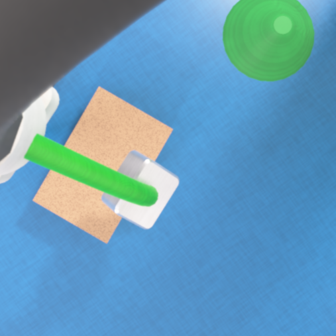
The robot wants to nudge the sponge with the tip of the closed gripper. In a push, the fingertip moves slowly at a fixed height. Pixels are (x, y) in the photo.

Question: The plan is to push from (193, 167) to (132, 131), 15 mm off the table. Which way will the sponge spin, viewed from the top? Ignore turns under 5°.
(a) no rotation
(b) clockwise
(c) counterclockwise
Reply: c
